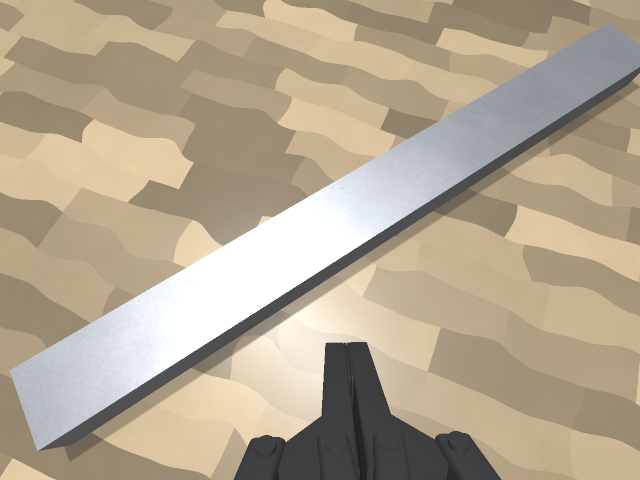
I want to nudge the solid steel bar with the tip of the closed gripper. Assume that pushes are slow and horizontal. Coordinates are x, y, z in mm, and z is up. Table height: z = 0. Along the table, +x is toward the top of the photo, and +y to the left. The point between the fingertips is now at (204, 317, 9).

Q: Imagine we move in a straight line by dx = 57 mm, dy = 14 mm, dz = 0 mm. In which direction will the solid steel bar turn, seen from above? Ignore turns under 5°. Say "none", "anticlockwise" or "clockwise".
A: clockwise

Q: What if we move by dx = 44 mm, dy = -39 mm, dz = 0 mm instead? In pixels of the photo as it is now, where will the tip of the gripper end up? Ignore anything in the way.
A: (448, 242)

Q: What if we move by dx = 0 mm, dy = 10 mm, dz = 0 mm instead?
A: (313, 366)

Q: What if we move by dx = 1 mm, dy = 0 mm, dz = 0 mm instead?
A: (345, 363)
